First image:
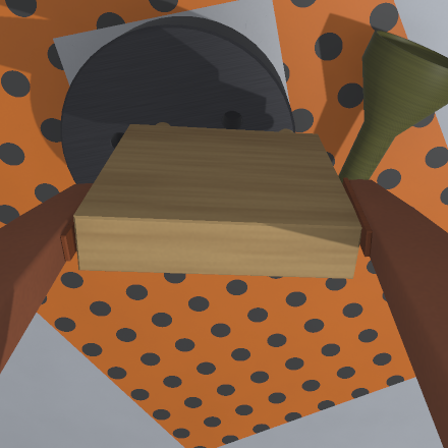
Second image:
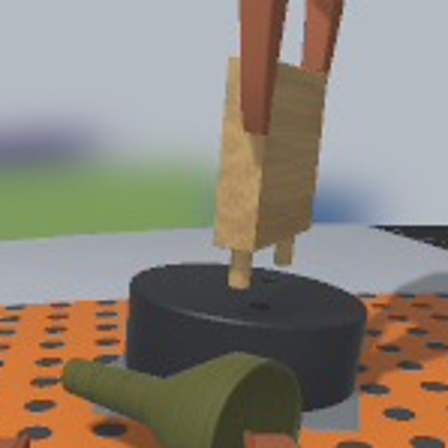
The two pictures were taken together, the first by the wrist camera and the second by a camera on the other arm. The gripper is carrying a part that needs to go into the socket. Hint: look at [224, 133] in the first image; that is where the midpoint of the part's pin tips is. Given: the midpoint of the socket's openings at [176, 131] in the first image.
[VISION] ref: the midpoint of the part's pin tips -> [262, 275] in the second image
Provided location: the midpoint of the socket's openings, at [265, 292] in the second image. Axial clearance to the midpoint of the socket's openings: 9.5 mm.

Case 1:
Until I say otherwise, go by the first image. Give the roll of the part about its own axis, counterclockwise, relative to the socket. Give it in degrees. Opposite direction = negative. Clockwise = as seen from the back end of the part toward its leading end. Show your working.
Across its leading end, its midline runs from [154, 130] to [294, 137]
Matched to the socket, that would run from [156, 147] to [293, 120]
So it's rolled about 15° clockwise
=> -15
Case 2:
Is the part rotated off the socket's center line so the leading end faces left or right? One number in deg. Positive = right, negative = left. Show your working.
Leading end at [224, 133]
50 mm back along its center line: [221, 209]
If it were straight, that would be at [216, 208]
The difference has a component of 5.6 px right
At about 4.42 px/mm, that's 5.6 / 4.42 = 1.3 mm
Its back end leans asin(1.3 / 50) = 1° that way, so its leading end points left
=> -1
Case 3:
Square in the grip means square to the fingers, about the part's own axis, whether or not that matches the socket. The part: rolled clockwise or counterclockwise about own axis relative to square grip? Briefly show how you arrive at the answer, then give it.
Across its leading end, its midline runs from [154, 130] to [294, 137]
Square in the fingers, that would run from [154, 135] to [294, 132]
So it's rolled about 5° clockwise
=> clockwise
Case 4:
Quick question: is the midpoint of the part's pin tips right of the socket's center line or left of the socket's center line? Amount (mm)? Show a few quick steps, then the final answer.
Leading end at [224, 133], socket at [176, 131]
Gap along the axis ≈ 9.5 mm
Pushed straight in, it lands at [225, 124]
Its miss has a component of 46.4 px right
Scale that way ≈ 2.93 px/mm
Offset = 46.4 / 2.93 = 15.8 mm
=> right, 15.8 mm
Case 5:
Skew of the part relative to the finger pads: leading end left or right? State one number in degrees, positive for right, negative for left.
-2
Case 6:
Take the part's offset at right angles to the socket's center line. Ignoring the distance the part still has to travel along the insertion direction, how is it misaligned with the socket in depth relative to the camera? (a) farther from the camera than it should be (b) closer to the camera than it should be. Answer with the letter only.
b
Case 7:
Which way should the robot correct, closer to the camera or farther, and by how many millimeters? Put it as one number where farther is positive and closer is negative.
+7.2 mm
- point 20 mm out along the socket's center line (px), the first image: [167, 153]
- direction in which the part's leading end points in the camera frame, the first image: [-0.04, -0.40, 0.92]
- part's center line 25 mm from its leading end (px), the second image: [270, 197]
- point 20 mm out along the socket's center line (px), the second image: [273, 235]
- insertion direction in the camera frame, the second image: [-0.09, 0.92, 0.39]
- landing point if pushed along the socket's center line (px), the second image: [258, 304]
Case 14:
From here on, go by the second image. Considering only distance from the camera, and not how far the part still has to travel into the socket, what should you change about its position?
Move it farther from the camera
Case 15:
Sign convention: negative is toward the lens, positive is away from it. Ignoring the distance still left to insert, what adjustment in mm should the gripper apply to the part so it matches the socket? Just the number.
17.3
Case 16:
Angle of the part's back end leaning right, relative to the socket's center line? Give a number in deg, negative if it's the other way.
-1
